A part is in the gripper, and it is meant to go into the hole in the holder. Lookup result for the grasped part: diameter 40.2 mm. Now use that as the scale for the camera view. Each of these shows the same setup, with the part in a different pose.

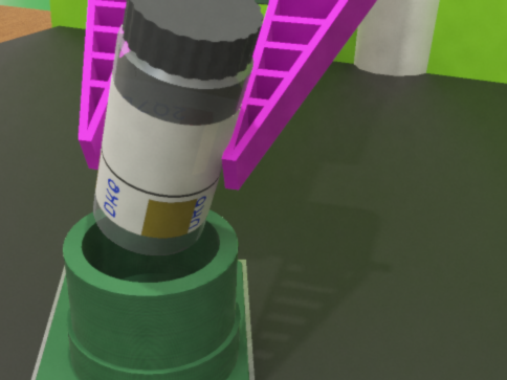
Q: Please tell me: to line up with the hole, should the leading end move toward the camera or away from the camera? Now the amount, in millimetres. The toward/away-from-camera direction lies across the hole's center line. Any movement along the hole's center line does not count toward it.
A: 4.6 mm toward
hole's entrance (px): (150, 241)

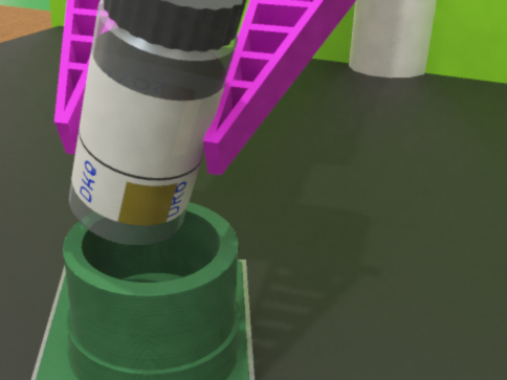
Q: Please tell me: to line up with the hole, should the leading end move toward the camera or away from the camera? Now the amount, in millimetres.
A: 0.9 mm away
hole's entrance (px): (150, 241)

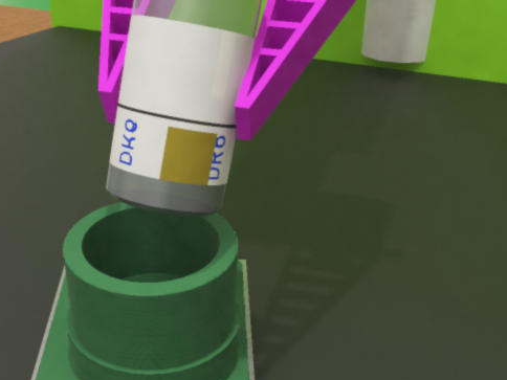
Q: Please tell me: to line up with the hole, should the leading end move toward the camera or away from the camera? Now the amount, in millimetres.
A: 4.2 mm away
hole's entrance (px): (150, 241)

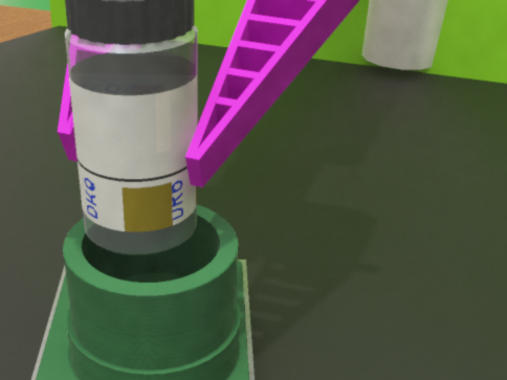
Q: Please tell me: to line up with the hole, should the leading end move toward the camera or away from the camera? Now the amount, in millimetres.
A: 2.5 mm toward
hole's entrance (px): (150, 241)

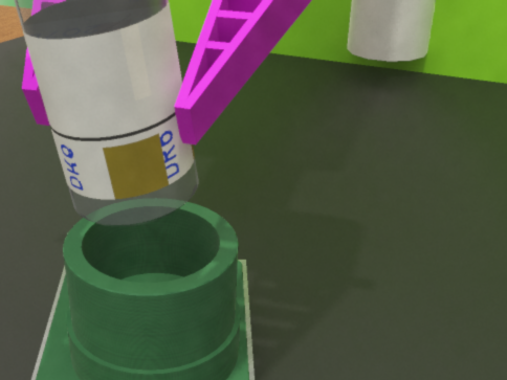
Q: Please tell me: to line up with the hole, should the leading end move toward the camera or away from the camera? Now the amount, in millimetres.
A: 17.4 mm away
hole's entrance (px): (150, 241)

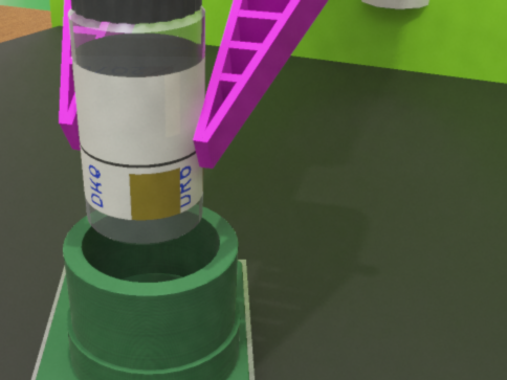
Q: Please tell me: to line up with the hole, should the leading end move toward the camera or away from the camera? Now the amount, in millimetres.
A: 1.7 mm away
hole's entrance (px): (150, 241)

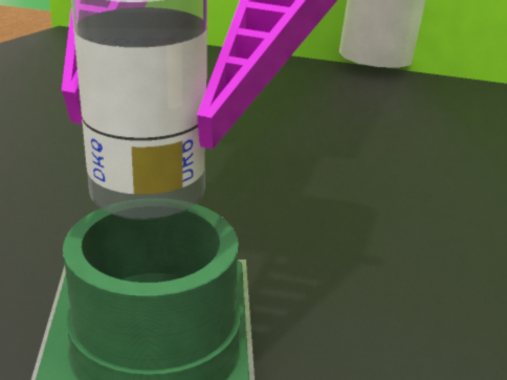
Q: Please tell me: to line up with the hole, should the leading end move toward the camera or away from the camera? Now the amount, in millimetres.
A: 2.5 mm toward
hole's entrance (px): (150, 241)

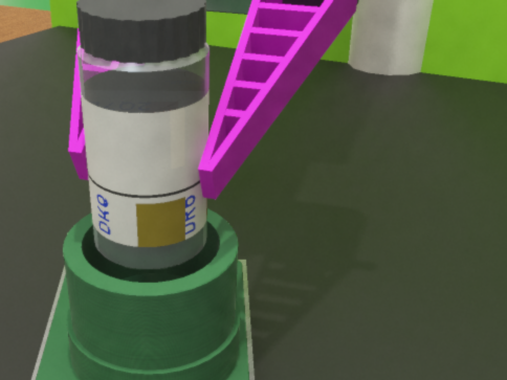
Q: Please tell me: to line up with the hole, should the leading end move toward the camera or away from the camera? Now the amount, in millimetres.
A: 0.0 mm
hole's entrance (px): (150, 241)
